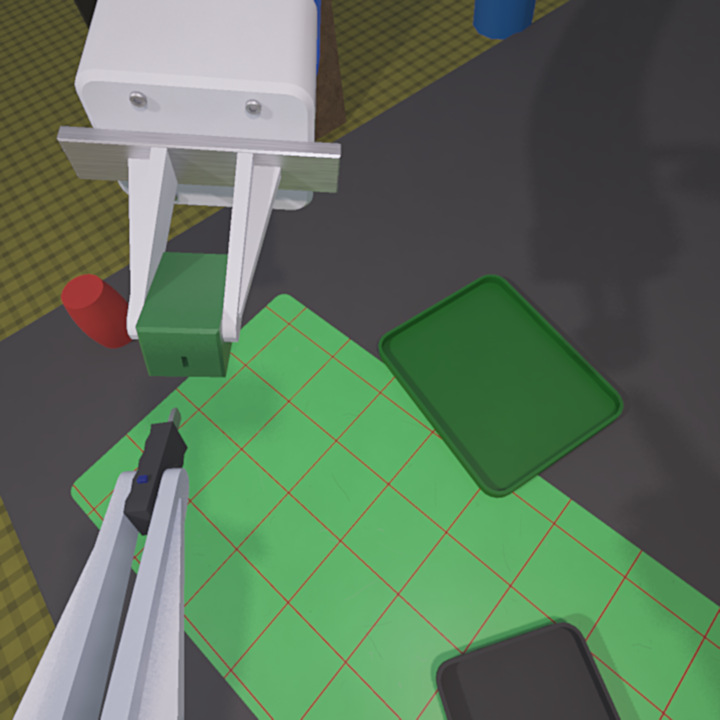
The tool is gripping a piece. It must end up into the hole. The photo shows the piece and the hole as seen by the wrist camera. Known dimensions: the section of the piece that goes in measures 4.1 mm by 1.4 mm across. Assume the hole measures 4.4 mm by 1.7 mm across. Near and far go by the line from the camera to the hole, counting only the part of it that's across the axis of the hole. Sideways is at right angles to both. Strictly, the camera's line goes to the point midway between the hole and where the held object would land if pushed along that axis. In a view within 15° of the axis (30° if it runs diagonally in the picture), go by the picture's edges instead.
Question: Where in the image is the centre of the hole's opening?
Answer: [185, 362]
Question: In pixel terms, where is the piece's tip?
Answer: [177, 410]
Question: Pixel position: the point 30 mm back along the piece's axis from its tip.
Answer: [149, 505]
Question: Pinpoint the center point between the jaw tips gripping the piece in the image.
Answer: [157, 473]
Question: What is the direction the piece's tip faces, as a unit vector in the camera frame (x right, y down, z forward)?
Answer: [-0.04, -0.67, 0.74]
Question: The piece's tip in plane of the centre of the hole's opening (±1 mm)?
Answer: No
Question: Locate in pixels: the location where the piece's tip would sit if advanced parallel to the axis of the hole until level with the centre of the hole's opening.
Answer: [186, 374]
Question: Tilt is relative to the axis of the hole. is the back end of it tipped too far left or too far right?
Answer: left
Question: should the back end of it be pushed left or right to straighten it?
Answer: right
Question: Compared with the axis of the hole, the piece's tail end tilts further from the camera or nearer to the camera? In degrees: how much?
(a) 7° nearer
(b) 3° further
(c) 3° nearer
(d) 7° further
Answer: c
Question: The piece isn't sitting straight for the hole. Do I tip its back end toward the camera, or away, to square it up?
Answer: Away
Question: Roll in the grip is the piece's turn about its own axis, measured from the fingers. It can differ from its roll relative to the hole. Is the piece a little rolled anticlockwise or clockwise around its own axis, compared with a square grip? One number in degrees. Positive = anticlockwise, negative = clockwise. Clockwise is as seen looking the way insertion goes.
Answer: 7
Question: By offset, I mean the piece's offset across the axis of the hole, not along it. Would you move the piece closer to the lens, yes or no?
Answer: Yes
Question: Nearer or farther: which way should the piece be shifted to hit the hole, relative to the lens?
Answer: Nearer
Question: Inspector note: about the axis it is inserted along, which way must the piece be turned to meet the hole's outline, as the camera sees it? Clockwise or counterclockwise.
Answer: clockwise
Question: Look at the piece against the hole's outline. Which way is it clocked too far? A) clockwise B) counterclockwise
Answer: B
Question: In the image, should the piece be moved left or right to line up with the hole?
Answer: Left
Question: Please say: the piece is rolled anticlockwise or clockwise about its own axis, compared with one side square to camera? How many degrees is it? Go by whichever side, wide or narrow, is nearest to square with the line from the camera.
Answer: Anticlockwise, 32°
